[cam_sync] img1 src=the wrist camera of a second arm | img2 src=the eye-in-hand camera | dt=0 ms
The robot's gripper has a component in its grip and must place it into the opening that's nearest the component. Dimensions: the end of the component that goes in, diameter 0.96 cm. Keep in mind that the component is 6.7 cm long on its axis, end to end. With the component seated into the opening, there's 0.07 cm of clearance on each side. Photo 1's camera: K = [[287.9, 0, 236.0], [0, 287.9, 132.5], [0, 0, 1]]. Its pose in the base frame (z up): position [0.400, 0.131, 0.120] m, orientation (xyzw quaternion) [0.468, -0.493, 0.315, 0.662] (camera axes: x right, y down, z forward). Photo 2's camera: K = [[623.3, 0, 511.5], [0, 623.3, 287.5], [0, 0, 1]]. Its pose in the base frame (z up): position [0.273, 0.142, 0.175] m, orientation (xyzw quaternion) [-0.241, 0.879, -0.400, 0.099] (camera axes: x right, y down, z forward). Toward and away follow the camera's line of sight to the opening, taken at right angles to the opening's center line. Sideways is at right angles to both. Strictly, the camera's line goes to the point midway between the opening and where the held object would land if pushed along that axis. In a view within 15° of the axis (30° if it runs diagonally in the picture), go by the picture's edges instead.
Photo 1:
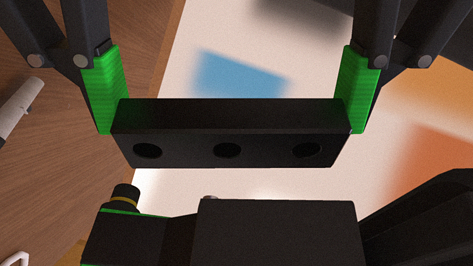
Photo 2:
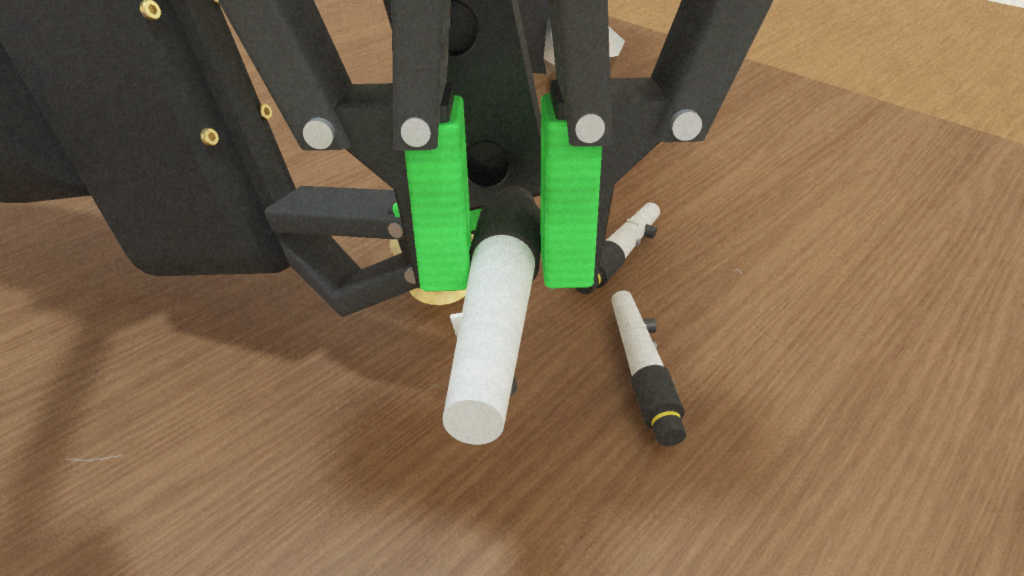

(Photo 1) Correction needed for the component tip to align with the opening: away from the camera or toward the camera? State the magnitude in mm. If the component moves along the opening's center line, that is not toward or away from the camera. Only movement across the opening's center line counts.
7.1 mm toward
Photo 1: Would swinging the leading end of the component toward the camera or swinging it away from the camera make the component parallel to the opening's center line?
Toward
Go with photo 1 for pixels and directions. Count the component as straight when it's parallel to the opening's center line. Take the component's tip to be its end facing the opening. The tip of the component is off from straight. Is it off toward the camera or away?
away
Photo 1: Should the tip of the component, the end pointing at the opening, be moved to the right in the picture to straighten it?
No
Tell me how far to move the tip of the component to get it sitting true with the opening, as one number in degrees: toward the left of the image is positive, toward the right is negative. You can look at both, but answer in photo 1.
5°
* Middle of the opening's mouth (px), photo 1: [147, 151]
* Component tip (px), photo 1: [127, 189]
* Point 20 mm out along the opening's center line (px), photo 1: [137, 200]
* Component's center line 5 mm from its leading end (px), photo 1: [123, 202]
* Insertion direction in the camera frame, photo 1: [-0.01, -0.81, 0.58]
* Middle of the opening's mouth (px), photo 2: [485, 165]
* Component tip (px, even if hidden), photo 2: [514, 205]
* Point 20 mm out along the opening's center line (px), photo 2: [483, 194]
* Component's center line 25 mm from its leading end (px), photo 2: [503, 262]
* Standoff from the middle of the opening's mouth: 13.6 mm
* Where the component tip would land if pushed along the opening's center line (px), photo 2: [513, 184]
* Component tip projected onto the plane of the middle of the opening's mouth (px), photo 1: [135, 158]
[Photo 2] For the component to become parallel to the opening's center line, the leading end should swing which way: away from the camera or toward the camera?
Away
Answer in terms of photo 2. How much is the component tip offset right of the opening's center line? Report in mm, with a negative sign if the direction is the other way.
6.6
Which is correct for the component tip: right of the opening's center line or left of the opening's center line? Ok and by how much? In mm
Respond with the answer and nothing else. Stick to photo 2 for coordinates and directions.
6.6 mm right
